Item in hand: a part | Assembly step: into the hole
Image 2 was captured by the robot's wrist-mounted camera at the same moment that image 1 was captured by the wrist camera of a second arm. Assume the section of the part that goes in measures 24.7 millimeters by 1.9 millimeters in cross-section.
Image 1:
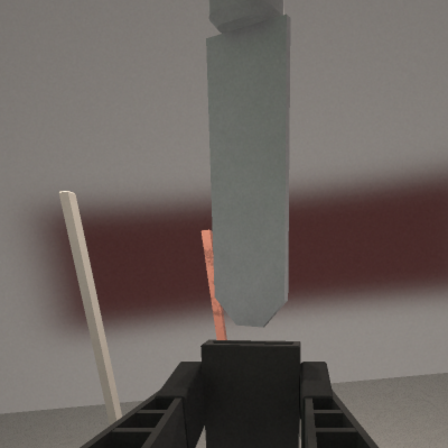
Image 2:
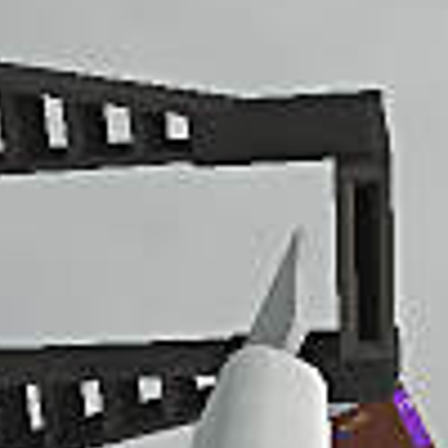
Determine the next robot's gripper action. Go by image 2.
Twist the part 26° anticlockwise, as seen from its rear end. Shift the part 15.0 mm to the right and 2.1 mm toward the top of the picture. Then push it straight in.
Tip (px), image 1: (250, 326)
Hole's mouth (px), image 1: (252, 342)
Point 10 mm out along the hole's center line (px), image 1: (251, 312)
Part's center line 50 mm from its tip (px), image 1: (247, 138)
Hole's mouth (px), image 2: (365, 265)
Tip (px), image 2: (272, 288)
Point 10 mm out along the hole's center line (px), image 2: (365, 277)
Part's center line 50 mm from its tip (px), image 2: (265, 365)
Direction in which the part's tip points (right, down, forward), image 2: [-0.03, -0.37, 0.93]
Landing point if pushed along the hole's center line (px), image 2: (274, 278)
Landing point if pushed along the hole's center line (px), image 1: (250, 351)
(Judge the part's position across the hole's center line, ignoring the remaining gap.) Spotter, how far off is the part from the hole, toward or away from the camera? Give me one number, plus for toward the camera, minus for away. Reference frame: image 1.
+15.1 mm
